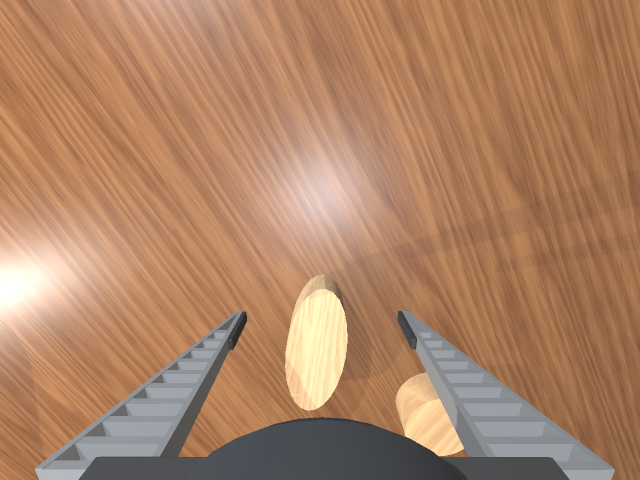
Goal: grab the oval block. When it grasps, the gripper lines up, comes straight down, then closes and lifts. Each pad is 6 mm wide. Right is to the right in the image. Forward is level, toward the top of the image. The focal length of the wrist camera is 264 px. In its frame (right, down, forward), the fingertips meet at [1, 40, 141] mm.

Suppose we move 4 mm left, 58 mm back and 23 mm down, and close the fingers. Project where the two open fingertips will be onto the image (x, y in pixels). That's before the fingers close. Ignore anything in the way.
[256, 373] and [375, 373]

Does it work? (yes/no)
yes
